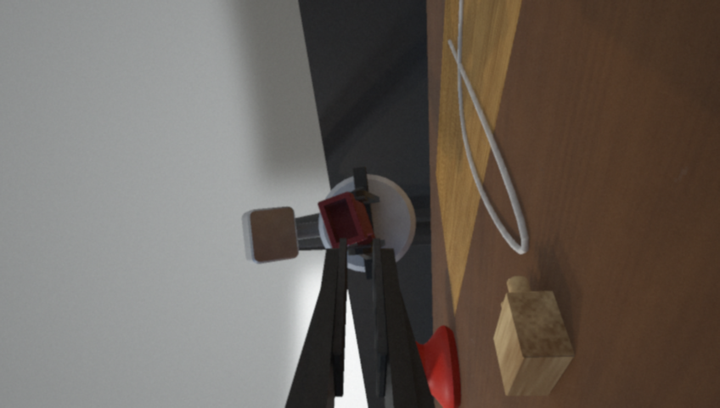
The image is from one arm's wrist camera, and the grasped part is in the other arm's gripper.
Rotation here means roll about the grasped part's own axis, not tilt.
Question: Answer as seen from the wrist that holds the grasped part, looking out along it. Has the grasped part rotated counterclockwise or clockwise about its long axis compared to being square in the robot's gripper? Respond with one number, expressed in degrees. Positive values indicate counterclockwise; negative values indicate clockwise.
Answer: -12
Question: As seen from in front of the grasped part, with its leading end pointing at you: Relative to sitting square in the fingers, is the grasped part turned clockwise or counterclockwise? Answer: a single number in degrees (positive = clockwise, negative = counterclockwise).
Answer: -12
